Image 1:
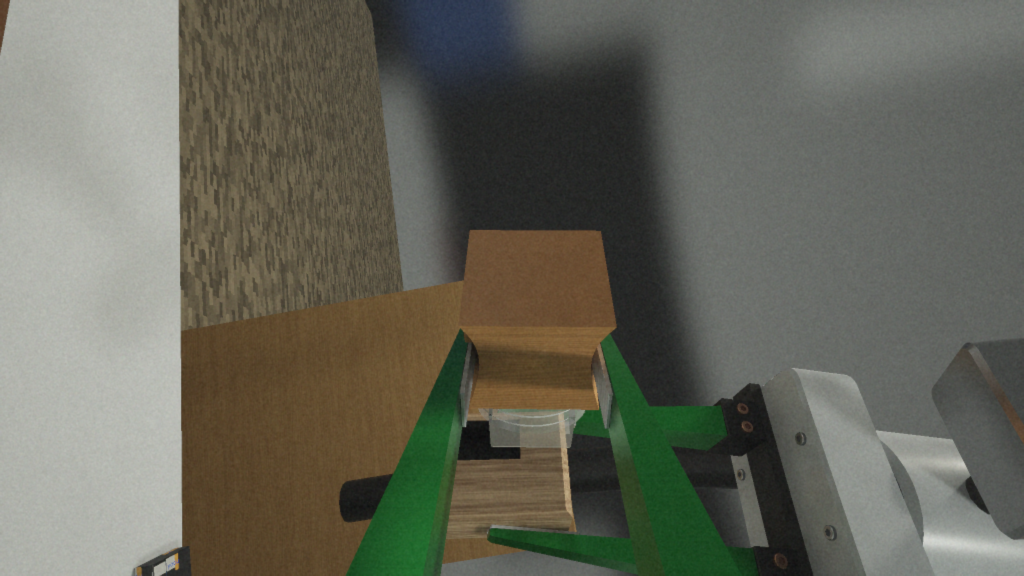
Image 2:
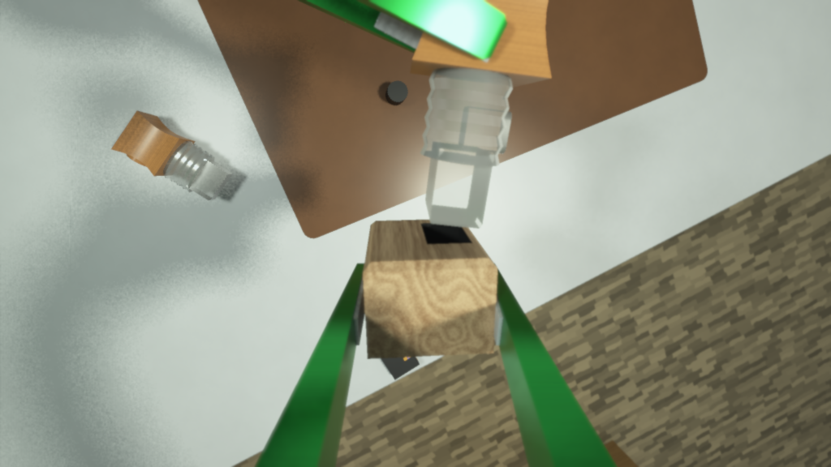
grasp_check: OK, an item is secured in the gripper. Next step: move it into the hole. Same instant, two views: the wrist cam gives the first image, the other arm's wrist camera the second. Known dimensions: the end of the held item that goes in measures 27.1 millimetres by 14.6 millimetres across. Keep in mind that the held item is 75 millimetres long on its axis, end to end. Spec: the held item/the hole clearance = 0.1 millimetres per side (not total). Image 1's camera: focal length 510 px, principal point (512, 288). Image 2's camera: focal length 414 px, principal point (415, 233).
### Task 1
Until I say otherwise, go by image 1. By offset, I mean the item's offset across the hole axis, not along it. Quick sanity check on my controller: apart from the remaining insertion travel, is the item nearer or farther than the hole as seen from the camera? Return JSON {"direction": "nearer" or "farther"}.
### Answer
{"direction": "nearer"}
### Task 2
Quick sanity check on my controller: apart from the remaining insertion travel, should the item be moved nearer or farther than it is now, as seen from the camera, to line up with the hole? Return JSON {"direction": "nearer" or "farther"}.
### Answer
{"direction": "farther"}
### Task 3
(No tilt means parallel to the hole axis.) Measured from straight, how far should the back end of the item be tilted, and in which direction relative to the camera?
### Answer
7.6°, toward the camera
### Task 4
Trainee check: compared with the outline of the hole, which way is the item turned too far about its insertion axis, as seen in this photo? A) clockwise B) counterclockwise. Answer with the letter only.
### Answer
A
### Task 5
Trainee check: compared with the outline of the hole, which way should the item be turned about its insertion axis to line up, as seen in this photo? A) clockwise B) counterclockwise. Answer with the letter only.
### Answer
B
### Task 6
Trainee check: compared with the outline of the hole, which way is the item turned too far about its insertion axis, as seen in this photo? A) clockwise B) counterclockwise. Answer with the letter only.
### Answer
A
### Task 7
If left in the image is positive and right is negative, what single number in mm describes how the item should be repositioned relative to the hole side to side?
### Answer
+17 mm
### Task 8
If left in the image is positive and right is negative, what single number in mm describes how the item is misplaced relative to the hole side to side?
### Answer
-17 mm
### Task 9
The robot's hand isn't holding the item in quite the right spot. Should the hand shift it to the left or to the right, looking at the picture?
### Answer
It should shift it to the left.
